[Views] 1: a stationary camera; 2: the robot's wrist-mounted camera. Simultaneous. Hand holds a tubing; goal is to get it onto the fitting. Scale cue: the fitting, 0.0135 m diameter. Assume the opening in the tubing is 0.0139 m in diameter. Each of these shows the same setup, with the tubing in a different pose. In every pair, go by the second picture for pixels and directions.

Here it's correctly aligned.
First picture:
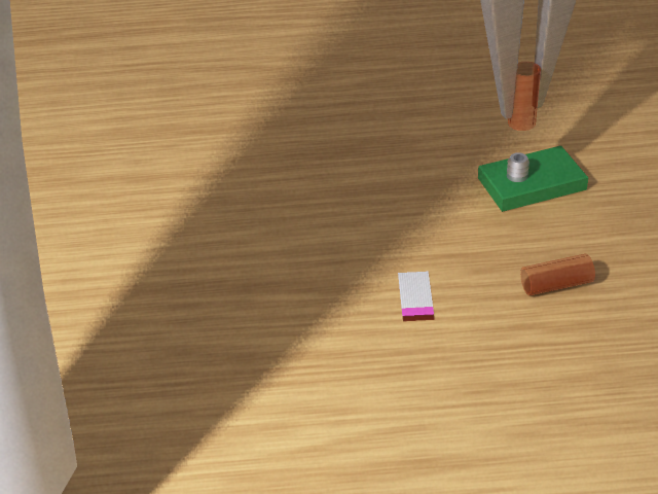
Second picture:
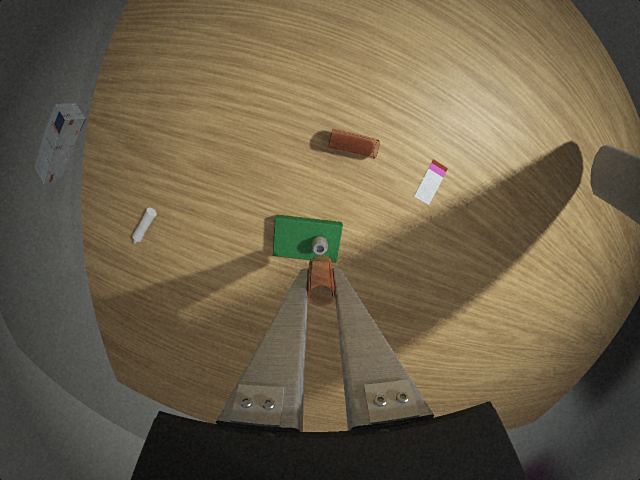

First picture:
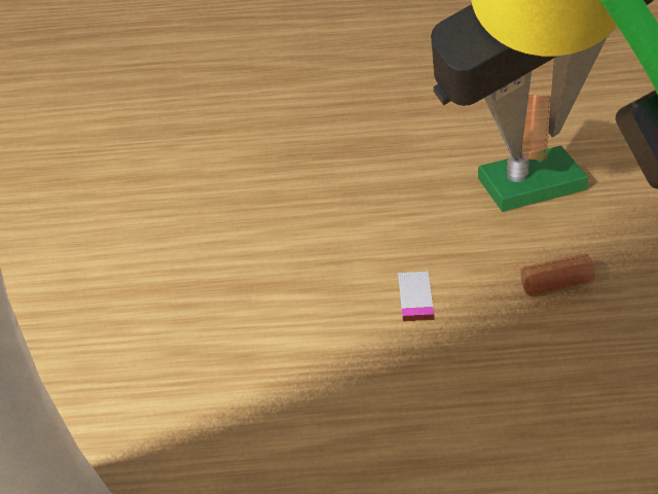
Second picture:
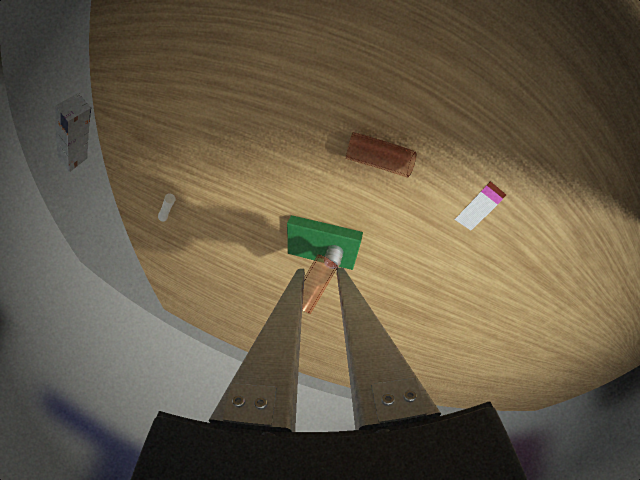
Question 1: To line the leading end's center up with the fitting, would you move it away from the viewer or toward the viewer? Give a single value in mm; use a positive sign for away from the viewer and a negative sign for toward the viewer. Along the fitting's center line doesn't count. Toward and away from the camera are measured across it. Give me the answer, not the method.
+12.8
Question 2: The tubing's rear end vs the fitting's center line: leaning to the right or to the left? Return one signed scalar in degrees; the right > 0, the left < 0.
-13.1
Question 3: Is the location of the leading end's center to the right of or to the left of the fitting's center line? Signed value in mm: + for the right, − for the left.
-3.1
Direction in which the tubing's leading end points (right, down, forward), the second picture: [0.50, -0.84, 0.20]
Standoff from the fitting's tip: 7.8 mm

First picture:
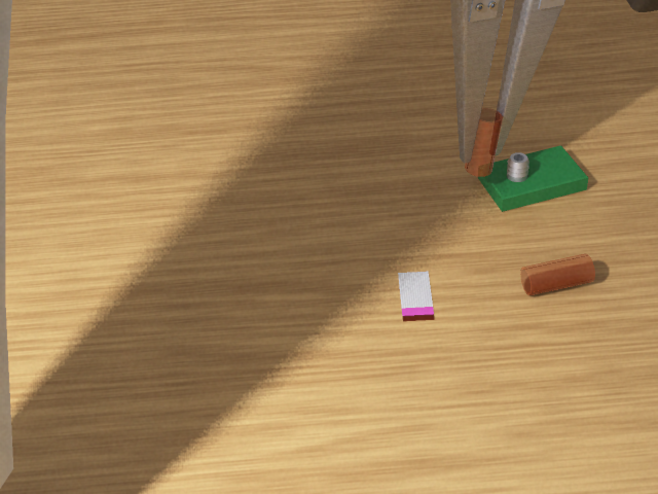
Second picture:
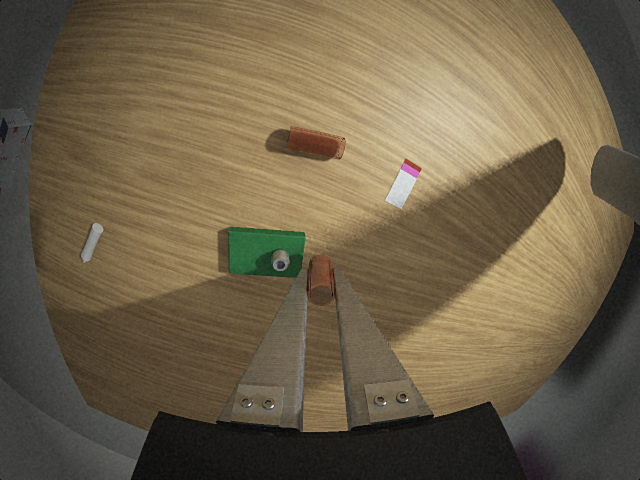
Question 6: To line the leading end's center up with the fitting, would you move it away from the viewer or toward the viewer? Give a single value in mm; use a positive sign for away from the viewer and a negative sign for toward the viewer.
-4.4
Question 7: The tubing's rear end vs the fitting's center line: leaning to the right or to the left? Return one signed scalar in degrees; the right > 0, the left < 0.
-8.0
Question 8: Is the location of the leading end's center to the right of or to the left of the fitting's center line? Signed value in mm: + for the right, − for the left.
+28.4
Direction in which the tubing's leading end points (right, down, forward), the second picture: [-0.01, -0.40, 0.92]
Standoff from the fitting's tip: 1.5 mm

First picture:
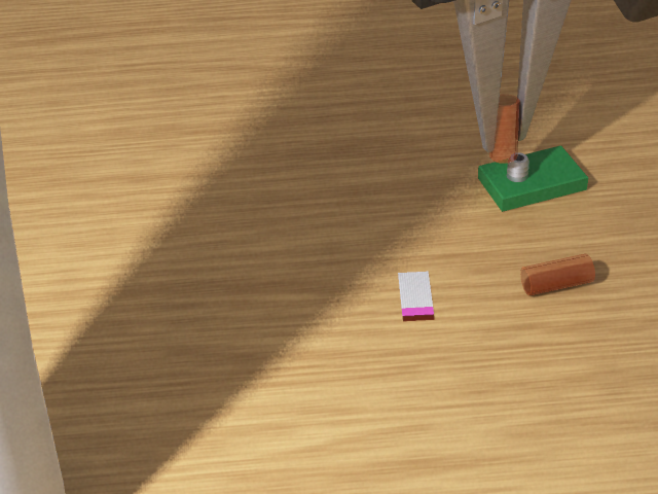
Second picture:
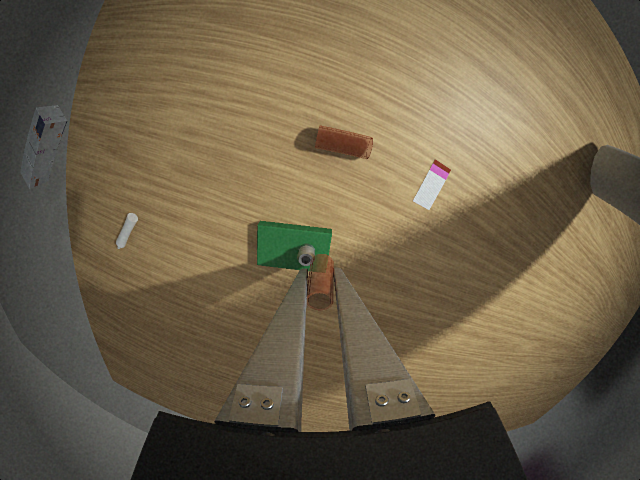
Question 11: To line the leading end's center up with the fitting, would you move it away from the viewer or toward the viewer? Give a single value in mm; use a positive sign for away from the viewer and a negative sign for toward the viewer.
+1.4
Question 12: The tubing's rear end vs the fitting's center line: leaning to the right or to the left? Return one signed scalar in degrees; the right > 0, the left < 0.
-2.3
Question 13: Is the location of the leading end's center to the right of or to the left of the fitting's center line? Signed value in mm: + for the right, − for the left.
+11.9
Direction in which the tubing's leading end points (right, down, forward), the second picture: [0.05, -0.54, 0.84]
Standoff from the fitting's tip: 5.7 mm

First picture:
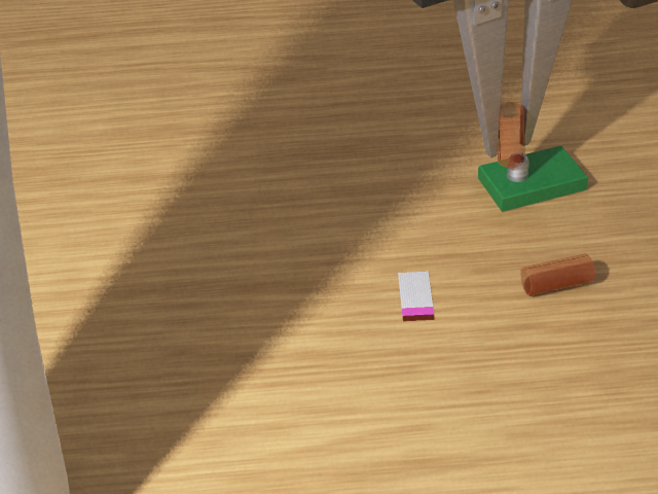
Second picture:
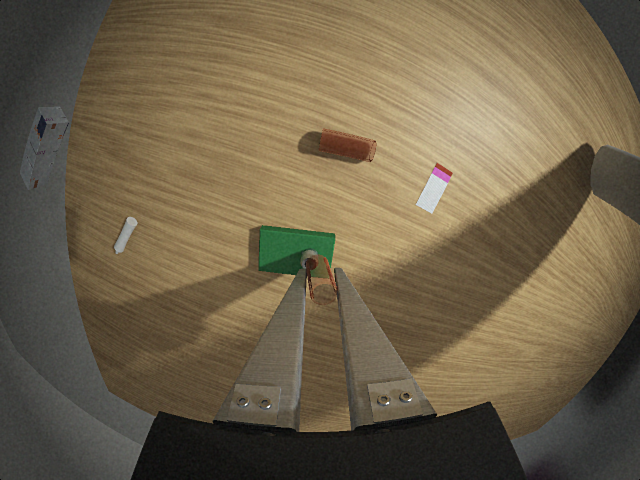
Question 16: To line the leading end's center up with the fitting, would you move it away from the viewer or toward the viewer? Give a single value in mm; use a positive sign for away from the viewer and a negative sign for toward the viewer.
+0.4
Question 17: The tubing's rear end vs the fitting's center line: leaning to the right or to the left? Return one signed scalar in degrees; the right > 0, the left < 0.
+6.1
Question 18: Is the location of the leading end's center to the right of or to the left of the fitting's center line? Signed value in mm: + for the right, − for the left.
+5.7
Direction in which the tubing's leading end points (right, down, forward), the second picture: [-0.12, -0.36, 0.92]
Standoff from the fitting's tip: 1.0 mm

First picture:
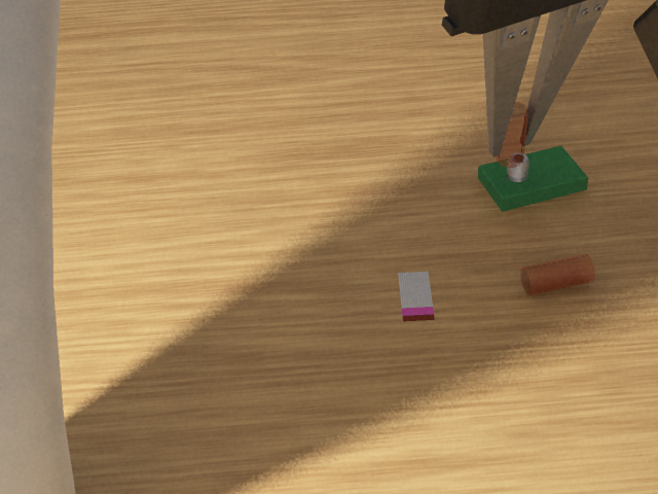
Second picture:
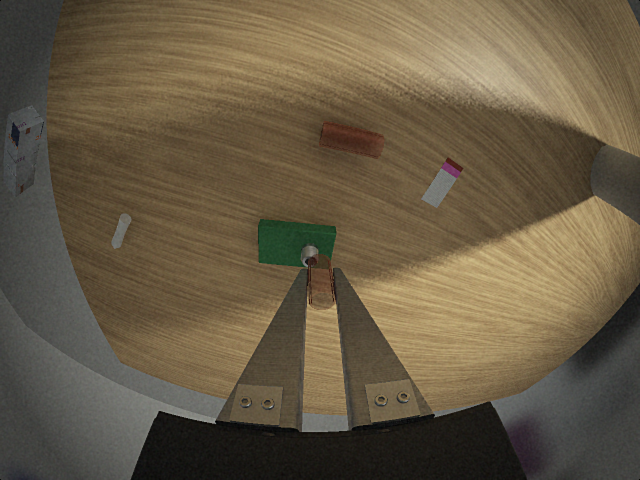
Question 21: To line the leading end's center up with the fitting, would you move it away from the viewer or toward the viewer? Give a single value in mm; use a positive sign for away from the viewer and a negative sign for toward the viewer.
+0.4
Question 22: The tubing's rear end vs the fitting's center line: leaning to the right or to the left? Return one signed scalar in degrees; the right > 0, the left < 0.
+2.0
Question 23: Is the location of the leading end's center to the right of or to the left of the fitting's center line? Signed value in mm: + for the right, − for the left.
+6.9
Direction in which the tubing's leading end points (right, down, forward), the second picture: [-0.05, -0.53, 0.85]
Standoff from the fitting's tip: 1.8 mm
